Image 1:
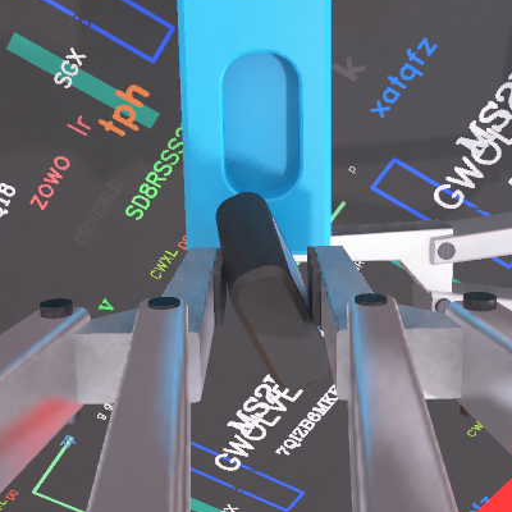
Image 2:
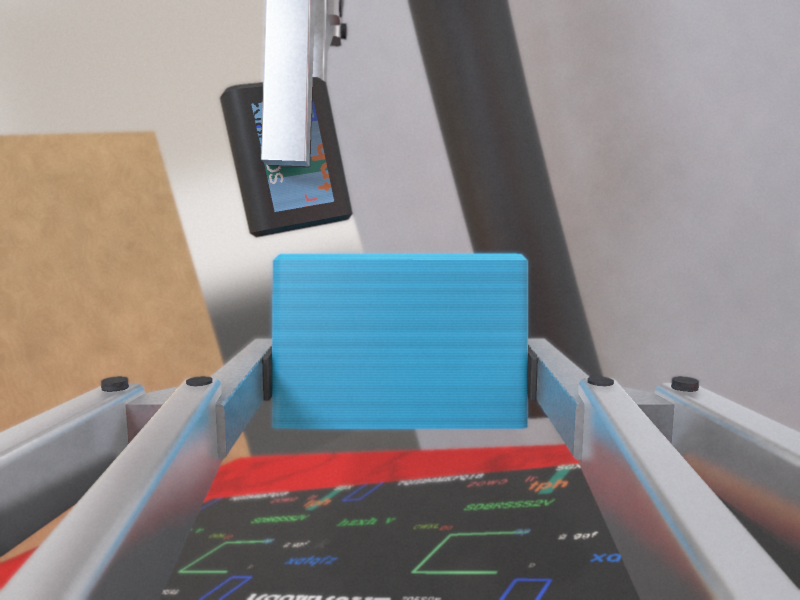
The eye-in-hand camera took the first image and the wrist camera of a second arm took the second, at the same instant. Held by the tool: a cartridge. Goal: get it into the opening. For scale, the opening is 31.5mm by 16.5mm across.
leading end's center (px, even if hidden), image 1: (258, 244)
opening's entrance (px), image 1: (261, 127)
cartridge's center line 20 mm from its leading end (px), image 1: (270, 290)
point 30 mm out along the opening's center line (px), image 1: (261, 148)
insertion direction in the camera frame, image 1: [0.01, -0.21, 0.98]
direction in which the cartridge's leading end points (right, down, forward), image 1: [-0.12, -0.39, 0.91]
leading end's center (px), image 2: (303, 228)
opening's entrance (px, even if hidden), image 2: (399, 257)
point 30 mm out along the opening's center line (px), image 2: (399, 136)
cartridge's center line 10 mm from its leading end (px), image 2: (294, 188)
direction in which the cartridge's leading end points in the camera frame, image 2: [0.19, 0.97, 0.11]
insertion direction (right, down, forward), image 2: [0.00, 1.00, 0.00]
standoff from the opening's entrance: 7 mm
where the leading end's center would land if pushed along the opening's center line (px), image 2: (303, 258)
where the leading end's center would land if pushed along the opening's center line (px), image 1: (258, 235)
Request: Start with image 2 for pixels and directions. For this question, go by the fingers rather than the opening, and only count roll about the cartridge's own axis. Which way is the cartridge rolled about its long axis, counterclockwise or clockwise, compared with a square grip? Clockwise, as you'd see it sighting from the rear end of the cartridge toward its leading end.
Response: counterclockwise
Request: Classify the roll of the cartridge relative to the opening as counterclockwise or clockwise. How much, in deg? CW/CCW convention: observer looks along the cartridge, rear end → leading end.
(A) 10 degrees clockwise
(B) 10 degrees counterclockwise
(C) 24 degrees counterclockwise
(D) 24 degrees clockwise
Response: C
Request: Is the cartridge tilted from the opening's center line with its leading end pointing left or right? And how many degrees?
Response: 12 degrees right
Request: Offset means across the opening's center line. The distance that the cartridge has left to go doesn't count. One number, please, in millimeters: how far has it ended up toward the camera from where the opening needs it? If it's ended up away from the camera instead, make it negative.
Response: -3 mm
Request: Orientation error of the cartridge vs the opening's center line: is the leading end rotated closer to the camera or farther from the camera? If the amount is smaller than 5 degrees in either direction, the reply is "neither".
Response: farther
